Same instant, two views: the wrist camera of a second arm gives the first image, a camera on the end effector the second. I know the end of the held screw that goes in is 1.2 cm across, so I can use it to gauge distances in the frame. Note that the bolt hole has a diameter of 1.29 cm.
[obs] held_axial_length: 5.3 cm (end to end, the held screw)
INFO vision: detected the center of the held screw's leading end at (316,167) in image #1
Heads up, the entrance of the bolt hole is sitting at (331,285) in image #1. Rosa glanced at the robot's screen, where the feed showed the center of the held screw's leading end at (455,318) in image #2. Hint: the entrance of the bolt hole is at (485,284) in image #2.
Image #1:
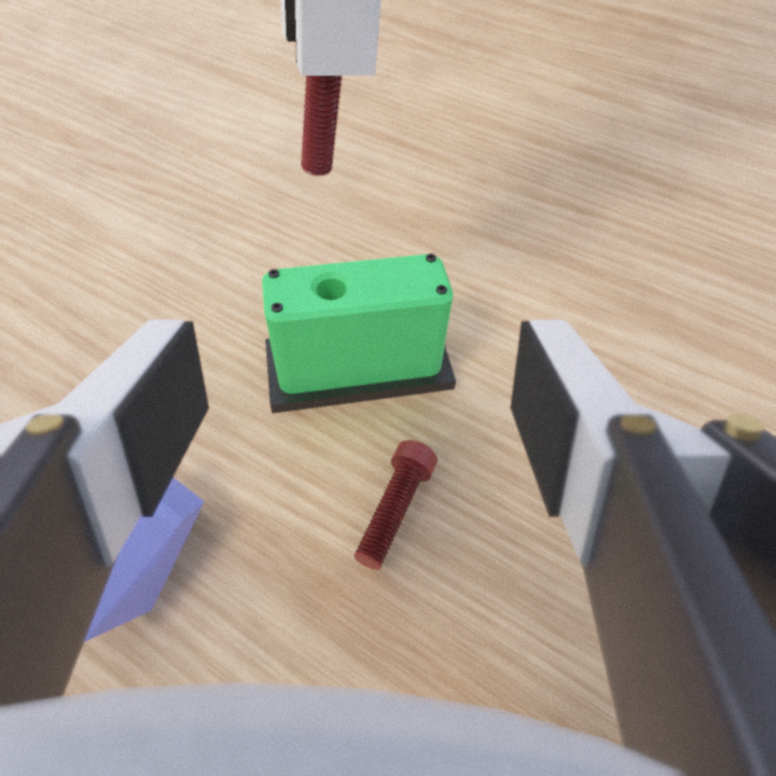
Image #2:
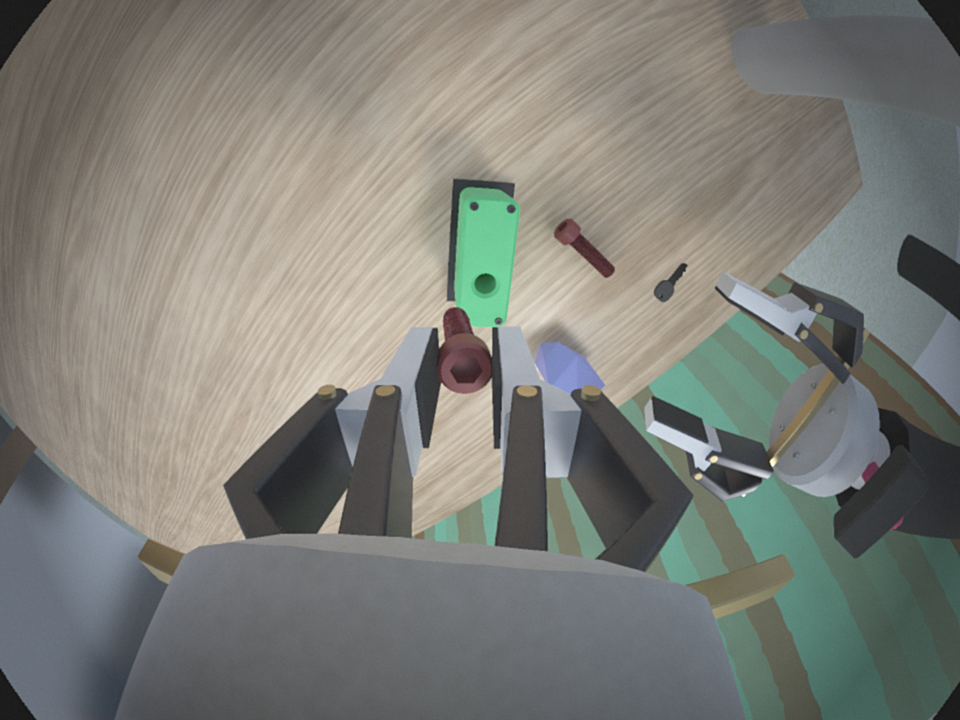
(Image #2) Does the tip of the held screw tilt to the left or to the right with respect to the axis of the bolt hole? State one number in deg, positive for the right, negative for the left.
-3.5

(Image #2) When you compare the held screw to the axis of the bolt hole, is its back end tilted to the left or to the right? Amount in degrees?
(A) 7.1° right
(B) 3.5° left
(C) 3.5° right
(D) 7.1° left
C

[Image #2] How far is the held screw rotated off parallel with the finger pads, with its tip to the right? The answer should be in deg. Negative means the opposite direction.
-8.1

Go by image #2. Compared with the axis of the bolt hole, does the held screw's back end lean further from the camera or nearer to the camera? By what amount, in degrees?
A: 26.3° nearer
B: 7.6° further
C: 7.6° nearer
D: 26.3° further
C

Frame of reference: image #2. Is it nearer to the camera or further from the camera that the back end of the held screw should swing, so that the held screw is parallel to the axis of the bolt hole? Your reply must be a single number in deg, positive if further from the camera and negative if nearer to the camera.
7.6

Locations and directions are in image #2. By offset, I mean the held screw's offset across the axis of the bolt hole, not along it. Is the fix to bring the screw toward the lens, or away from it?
Away from the lens, 3.2 mm.

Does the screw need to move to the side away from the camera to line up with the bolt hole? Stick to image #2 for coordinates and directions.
Yes
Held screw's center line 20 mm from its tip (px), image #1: (320,115)
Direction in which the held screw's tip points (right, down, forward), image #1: [-0.18, 0.57, 0.80]
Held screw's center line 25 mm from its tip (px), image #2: (459,338)
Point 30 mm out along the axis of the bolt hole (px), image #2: (492,306)
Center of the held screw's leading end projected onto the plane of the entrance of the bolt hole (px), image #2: (453,285)
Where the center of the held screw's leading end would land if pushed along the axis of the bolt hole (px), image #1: (323,256)
